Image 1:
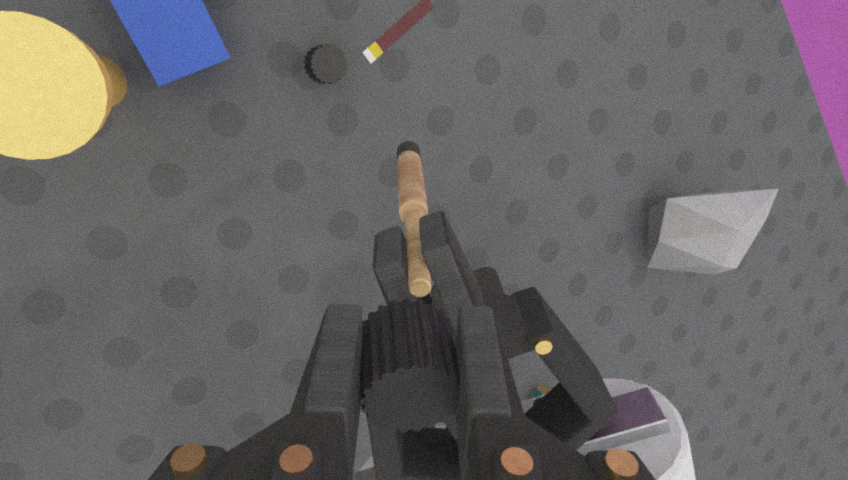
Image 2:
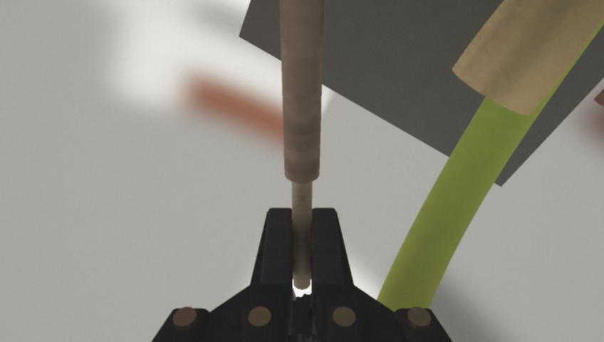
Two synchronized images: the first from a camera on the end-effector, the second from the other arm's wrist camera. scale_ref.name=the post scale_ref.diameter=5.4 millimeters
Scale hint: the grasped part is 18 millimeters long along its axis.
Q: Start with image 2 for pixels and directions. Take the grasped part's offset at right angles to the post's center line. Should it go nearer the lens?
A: No

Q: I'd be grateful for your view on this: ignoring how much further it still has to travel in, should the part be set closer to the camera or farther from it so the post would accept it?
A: farther

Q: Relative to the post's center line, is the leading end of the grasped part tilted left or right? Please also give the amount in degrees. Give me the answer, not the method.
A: Right, 1°

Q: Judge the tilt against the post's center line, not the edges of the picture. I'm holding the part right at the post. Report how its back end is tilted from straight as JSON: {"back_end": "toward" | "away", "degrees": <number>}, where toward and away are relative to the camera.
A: {"back_end": "toward", "degrees": 7}

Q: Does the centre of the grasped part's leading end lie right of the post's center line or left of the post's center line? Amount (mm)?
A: Right, 4.7 mm

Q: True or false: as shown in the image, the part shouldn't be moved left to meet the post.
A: False
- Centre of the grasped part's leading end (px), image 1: [405, 332]
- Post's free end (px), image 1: [420, 288]
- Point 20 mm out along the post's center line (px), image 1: [424, 344]
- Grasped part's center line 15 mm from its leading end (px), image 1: [411, 387]
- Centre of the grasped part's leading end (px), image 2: [316, 314]
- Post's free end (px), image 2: [302, 284]
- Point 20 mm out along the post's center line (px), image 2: [302, 324]
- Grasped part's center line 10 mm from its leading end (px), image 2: [315, 336]
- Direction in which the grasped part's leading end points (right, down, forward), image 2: [0.02, -0.91, -0.42]
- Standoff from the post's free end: 12.7 mm
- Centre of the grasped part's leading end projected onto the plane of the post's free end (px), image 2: [317, 287]
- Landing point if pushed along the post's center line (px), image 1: [403, 298]

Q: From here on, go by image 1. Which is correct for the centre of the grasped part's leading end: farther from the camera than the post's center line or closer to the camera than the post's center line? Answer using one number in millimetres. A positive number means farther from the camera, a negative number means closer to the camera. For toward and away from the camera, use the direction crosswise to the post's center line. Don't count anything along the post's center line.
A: 2.6

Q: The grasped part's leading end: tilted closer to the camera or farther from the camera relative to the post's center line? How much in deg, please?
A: Closer, 7°

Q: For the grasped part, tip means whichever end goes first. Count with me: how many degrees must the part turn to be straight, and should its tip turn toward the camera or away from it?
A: 7 degrees, away from the camera.
